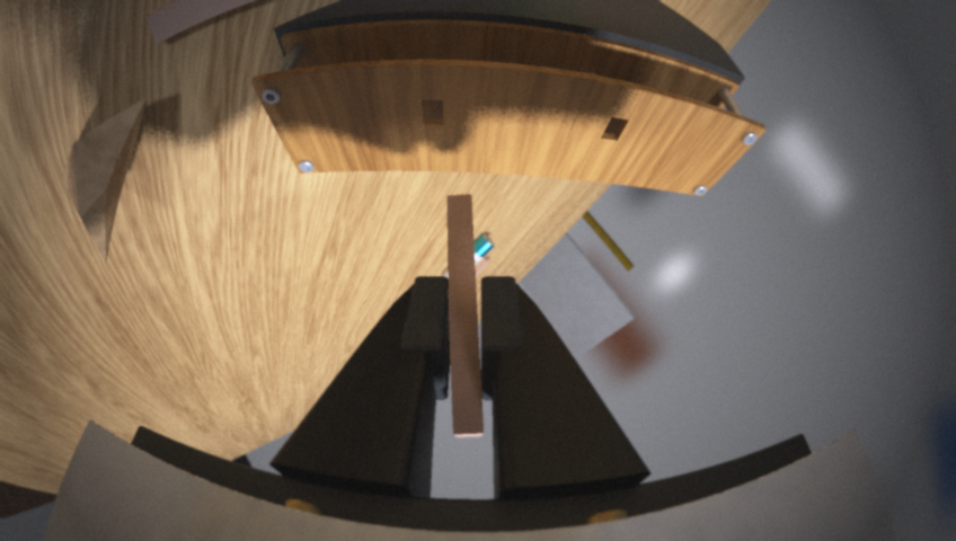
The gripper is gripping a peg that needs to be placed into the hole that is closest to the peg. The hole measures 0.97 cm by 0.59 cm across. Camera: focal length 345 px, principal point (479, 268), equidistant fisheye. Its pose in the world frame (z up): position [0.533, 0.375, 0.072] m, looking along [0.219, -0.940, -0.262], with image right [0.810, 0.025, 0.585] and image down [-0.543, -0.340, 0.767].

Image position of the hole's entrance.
(432, 112)
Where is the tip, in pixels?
(460, 204)
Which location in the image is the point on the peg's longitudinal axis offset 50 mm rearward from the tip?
(468, 423)
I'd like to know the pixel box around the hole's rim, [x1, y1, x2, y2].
[421, 100, 443, 124]
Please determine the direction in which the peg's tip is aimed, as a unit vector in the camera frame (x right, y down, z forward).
[-0.05, -0.92, 0.38]
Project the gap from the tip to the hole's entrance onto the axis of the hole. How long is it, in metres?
0.0295 m
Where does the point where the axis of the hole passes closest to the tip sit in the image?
(423, 197)
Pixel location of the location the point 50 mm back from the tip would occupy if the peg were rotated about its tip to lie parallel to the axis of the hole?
(456, 423)
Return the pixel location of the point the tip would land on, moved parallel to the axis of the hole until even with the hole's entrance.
(463, 119)
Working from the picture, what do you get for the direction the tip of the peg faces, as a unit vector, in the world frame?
[0.54, -0.04, -0.84]
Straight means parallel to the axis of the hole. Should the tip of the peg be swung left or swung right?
It should be swung right.
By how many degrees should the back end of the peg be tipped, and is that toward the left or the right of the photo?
3°, toward the left.
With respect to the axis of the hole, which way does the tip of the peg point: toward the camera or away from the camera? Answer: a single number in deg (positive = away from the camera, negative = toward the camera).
1
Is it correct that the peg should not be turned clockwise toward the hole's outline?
No
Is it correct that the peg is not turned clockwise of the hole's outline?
Yes
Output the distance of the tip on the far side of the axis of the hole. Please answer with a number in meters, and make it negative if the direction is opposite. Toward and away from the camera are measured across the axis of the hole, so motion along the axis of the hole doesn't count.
0.0019
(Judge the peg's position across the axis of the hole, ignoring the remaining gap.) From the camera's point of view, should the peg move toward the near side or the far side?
Toward the near side.
